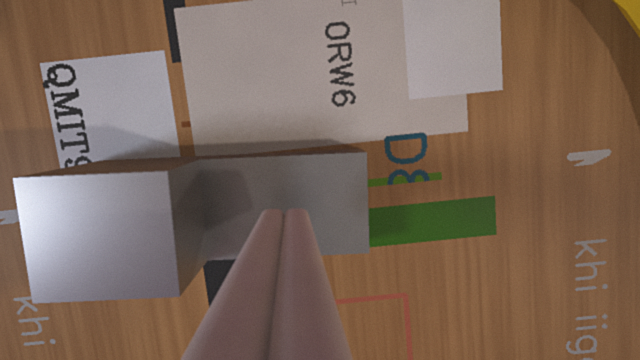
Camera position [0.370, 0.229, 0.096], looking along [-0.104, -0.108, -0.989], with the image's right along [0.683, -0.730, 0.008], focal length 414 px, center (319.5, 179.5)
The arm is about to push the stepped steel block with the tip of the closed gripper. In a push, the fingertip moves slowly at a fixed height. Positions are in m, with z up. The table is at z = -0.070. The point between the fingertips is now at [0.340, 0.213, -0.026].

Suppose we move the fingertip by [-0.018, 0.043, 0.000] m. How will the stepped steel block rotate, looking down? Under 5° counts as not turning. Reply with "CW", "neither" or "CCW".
CCW

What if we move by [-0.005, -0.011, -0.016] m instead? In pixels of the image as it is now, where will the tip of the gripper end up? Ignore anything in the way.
[303, 244]

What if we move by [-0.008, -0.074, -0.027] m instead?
[417, 349]

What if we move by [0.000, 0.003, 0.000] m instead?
[279, 220]

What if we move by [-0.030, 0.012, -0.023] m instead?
[210, 245]

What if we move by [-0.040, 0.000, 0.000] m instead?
[199, 317]

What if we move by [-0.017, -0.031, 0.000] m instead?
[323, 329]

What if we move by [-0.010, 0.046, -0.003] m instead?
[151, 147]

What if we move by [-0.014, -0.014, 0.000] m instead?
[289, 289]
